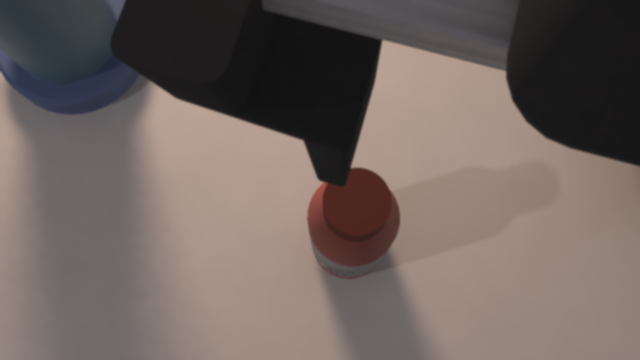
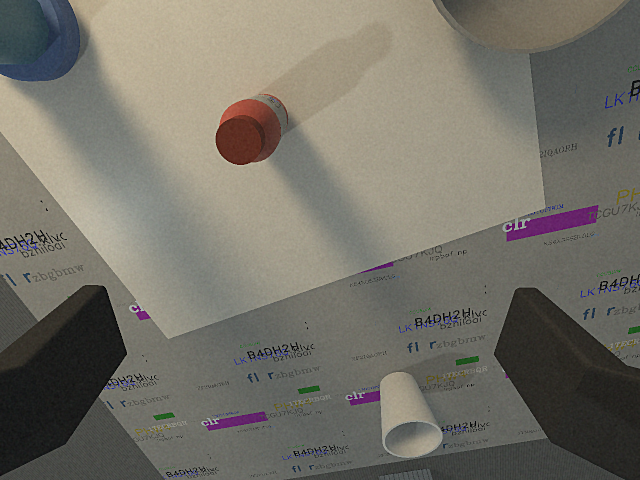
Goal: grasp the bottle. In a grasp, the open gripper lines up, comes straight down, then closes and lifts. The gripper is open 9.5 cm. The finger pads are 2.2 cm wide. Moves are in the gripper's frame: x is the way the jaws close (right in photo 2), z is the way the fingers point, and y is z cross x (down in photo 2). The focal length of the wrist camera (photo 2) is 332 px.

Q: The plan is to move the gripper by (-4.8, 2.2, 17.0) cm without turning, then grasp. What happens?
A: The fingers miss it, and close on air.

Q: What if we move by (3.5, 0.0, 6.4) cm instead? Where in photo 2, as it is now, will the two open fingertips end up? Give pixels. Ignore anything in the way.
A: (284, 220) and (508, 222)

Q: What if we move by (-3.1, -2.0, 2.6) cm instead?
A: (38, 205) and (370, 209)

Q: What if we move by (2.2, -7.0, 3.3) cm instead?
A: (210, 1) and (601, 10)

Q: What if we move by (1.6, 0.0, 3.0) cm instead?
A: (217, 261) and (505, 263)
